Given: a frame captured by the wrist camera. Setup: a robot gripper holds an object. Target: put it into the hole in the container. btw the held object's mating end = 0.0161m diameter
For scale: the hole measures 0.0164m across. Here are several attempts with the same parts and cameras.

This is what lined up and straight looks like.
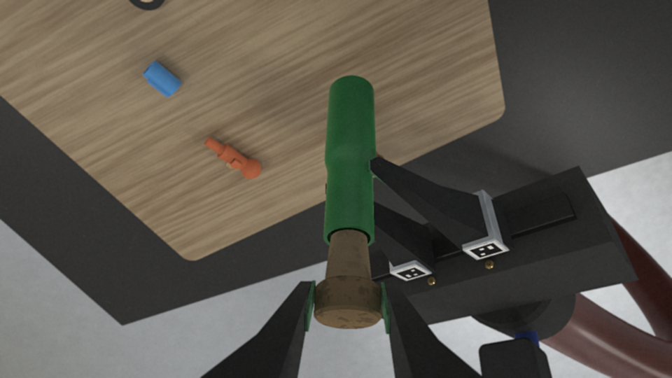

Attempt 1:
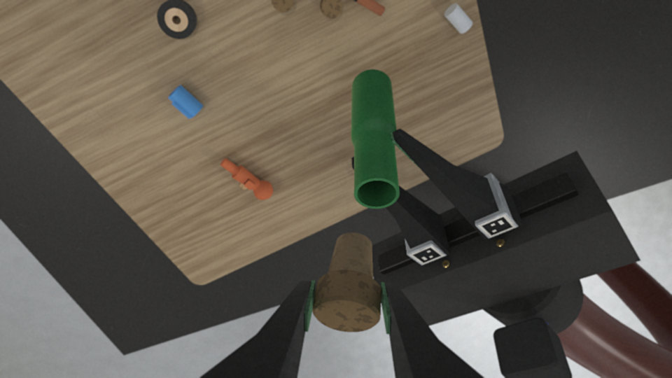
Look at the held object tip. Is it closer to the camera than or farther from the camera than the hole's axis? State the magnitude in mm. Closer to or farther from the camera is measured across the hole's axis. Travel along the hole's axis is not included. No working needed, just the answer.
Farther, 1.0 mm

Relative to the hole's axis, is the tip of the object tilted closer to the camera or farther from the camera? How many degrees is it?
Farther, 4 deg

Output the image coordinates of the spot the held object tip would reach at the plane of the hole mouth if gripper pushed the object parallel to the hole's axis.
[354, 196]

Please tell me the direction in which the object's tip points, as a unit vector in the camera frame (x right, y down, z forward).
[0.12, -0.69, 0.72]

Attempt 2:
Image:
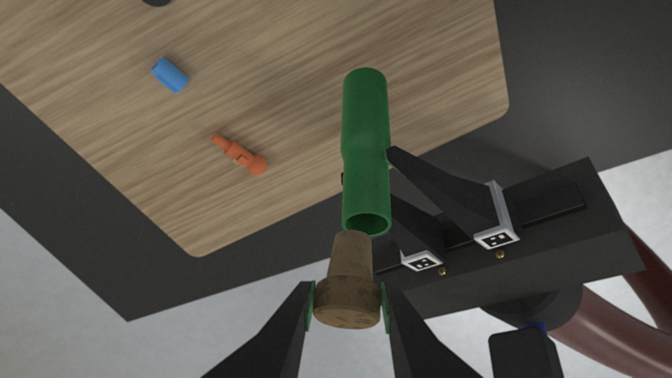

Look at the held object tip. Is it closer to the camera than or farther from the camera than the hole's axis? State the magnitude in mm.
Closer, 0.3 mm

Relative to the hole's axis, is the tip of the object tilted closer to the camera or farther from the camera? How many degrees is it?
0 deg

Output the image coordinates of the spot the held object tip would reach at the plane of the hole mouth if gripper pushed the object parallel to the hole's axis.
[353, 224]

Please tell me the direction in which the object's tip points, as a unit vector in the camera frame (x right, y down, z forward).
[0.11, -0.81, 0.58]

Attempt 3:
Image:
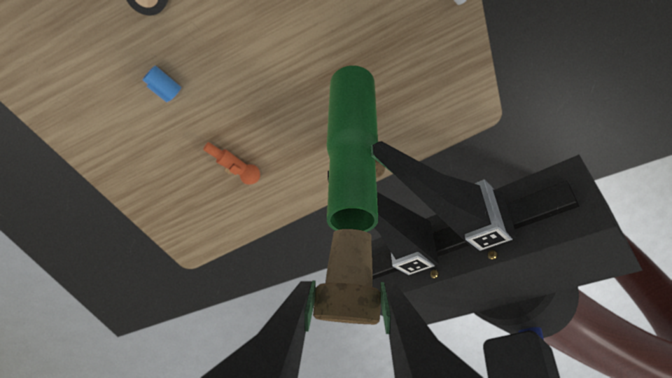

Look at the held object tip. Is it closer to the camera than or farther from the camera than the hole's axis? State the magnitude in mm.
Farther, 0.1 mm

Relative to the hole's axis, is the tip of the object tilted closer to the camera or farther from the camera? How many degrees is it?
Closer, 17 deg

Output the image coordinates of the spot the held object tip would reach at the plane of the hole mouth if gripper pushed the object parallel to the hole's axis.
[352, 220]

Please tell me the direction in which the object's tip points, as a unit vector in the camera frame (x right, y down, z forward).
[0.09, -0.93, 0.36]

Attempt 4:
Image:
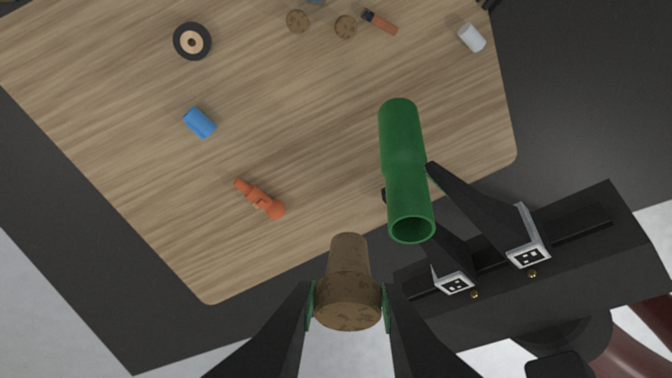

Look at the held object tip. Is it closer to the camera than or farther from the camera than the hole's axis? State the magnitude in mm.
Closer, 7.9 mm

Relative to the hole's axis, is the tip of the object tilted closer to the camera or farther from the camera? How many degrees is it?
0 deg

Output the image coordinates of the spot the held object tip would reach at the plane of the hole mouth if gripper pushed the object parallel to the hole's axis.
[349, 220]

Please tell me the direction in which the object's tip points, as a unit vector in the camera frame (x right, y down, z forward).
[0.04, -0.71, 0.70]

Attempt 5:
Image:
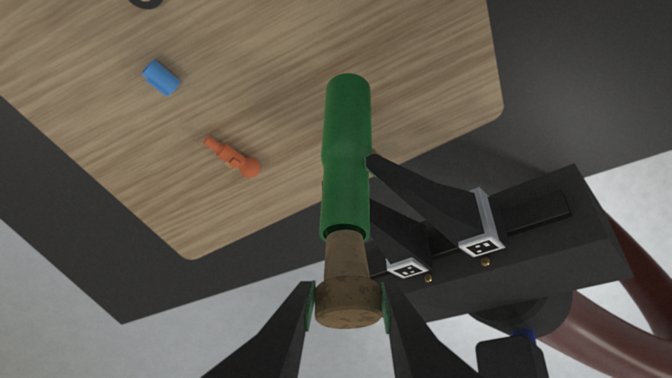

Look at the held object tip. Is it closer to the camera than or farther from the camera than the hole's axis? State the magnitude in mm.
0.0 mm

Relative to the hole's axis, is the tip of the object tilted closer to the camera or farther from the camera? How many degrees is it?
0 deg

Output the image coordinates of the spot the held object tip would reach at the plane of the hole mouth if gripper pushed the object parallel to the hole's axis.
[344, 234]

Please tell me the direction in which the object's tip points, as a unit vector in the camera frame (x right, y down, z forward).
[-0.04, -0.81, 0.58]

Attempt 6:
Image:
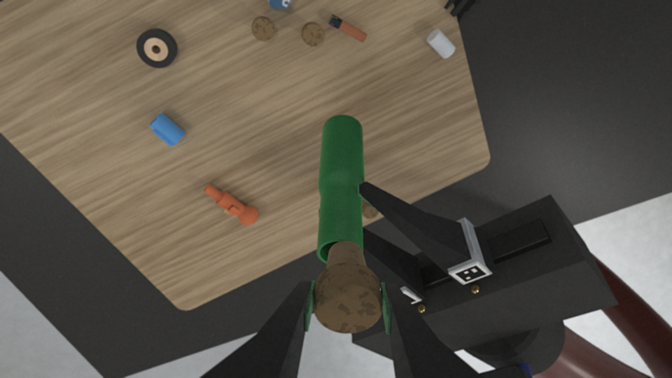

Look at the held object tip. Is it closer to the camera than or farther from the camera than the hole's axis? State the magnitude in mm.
Closer, 5.2 mm

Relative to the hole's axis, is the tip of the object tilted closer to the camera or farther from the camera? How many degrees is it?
Farther, 20 deg

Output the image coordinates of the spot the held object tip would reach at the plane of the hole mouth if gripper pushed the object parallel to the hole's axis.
[345, 245]

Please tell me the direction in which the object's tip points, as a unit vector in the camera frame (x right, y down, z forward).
[-0.01, -0.43, 0.90]
